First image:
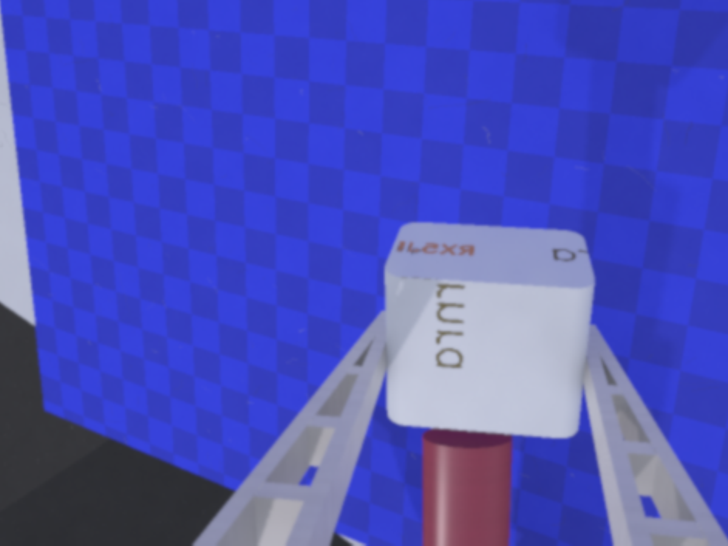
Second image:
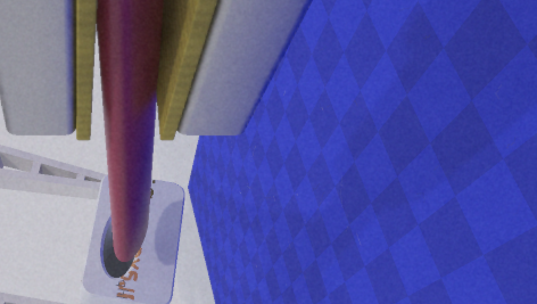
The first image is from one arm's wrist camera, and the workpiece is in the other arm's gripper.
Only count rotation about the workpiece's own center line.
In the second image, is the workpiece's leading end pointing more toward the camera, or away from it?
away

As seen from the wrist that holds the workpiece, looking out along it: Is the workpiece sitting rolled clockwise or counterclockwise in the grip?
clockwise
